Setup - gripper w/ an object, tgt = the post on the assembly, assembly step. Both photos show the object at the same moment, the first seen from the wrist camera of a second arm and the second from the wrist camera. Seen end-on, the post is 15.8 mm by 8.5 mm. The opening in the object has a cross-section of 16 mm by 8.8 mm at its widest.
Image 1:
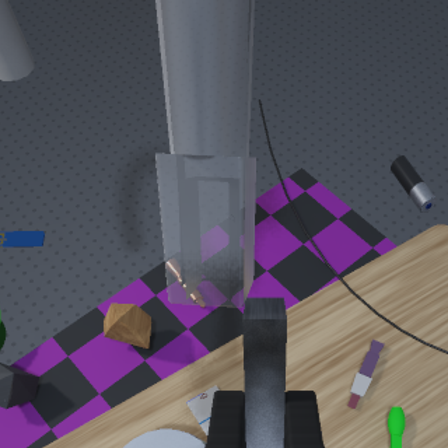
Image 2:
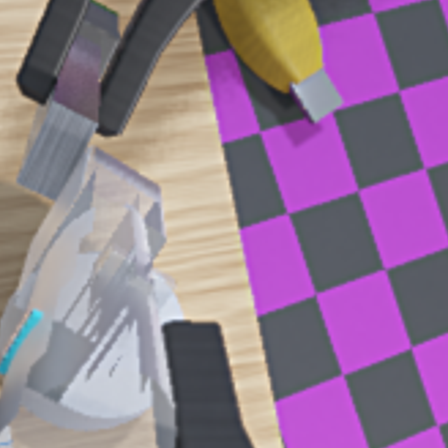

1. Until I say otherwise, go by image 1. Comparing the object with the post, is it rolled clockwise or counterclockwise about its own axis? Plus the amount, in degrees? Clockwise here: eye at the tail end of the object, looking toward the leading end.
4.3 degrees clockwise

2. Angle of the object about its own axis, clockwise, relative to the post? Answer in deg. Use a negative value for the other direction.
4.3

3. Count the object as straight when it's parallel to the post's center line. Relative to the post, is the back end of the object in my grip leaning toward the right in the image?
Yes

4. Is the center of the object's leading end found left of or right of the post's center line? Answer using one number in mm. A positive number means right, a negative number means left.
-10

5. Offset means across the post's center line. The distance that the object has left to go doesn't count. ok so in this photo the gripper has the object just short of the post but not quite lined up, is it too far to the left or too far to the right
too far to the left

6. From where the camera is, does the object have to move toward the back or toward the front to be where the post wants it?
front

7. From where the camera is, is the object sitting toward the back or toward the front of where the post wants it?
back

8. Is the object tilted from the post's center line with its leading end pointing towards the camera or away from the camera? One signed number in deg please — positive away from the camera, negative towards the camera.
1.2

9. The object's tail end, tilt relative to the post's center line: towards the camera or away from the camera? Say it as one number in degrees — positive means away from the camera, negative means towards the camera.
-1.2

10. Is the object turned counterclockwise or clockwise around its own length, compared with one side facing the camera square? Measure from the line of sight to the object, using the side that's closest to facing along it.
clockwise

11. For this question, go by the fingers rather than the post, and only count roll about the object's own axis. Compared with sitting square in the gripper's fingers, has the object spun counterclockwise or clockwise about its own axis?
clockwise
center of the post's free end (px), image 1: [264, 307]
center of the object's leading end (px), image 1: [214, 290]
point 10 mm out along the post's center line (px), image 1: [264, 255]
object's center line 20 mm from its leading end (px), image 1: [212, 184]
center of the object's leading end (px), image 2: [94, 217]
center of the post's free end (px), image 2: [56, 154]
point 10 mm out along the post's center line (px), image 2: [53, 172]
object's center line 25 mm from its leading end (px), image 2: [88, 273]
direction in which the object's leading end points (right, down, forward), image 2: [0.05, -0.52, 0.85]
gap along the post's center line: 2 mm
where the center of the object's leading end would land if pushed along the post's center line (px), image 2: [94, 214]
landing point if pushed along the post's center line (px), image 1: [215, 298]

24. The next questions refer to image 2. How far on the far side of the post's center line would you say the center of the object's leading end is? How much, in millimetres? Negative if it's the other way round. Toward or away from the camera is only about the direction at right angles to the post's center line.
10

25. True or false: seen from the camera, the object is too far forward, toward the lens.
False

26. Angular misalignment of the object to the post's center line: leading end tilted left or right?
right

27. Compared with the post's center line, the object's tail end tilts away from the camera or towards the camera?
towards
